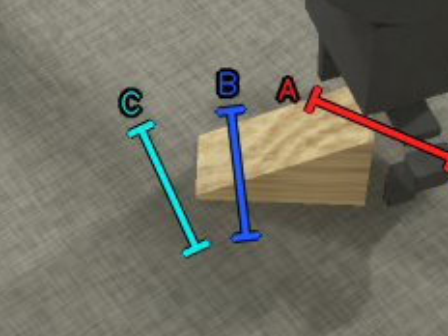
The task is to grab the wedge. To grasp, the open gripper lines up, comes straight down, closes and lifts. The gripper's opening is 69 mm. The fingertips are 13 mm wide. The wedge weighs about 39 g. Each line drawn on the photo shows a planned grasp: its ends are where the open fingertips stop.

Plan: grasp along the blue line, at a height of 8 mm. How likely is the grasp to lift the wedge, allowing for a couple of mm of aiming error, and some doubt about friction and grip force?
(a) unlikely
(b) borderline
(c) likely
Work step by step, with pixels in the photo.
Open fingertips: [230, 110] and [246, 236]
Way in: clear.
The fingers overlap it by 11 mm from their tips.
Width at the pads: 33 mm
Once gripped, the pads press on it head-on.
Weight: about 39 g
Center of mass: [306, 151], 31 mm horizontally from the middle of where it's gripped
The pads can hold that.
Answer: c
